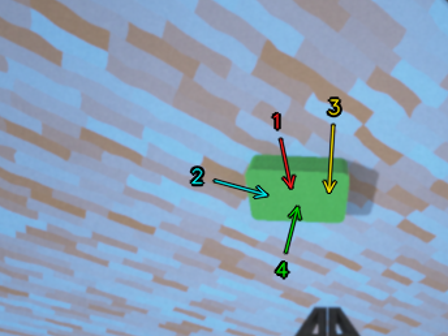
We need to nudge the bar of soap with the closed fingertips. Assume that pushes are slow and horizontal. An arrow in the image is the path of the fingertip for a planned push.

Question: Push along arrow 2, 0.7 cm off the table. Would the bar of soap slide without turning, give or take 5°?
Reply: No.
